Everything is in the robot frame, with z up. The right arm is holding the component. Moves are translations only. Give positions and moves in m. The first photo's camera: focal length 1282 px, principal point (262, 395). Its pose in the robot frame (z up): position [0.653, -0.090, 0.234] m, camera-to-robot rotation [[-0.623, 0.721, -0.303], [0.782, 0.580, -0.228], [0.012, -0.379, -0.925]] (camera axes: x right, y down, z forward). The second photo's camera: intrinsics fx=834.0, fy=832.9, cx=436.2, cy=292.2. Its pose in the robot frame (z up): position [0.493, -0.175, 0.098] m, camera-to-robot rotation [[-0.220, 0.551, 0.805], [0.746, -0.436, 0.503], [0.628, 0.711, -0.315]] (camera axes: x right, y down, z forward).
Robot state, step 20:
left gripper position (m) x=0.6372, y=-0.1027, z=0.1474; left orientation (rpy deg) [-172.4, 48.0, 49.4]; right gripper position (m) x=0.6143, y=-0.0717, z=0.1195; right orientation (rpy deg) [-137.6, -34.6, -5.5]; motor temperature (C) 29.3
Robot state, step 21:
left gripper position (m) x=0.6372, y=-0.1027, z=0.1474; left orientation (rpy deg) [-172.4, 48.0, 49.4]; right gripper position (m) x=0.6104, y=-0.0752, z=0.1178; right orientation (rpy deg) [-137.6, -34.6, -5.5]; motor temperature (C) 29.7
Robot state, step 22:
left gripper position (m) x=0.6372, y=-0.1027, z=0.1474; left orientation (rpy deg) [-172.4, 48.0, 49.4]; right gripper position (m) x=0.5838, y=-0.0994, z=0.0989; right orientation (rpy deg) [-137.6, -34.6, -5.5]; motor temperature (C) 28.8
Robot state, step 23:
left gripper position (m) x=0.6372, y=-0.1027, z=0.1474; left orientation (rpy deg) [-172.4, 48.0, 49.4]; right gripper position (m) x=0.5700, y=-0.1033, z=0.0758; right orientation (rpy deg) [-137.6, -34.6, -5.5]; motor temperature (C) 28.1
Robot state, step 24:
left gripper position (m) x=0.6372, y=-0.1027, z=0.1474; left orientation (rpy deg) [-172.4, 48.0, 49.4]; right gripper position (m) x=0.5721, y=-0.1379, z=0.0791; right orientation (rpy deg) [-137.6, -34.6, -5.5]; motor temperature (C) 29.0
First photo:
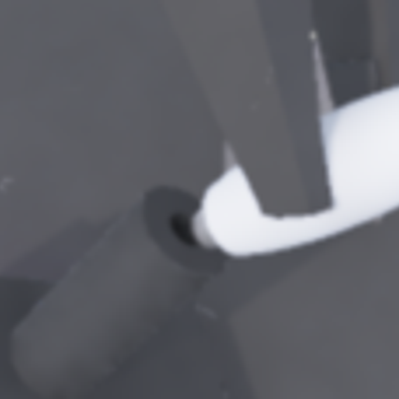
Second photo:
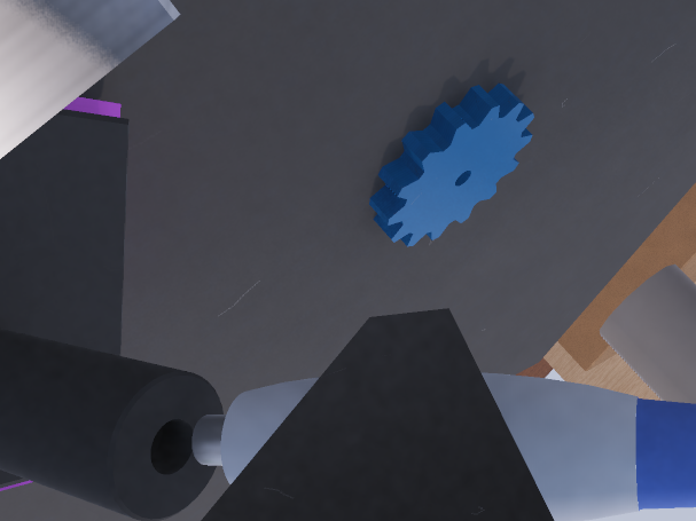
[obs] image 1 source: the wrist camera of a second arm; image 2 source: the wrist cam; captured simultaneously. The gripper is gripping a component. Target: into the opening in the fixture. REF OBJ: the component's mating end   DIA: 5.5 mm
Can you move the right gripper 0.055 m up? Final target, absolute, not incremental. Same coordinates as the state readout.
x=0.5721, y=-0.1379, z=0.1341
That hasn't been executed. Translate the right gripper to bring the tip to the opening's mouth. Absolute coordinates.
x=0.5731, y=-0.1409, z=0.0775
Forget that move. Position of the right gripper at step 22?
x=0.5838, y=-0.0994, z=0.0989
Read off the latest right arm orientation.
[-137.6, -34.6, -5.5]
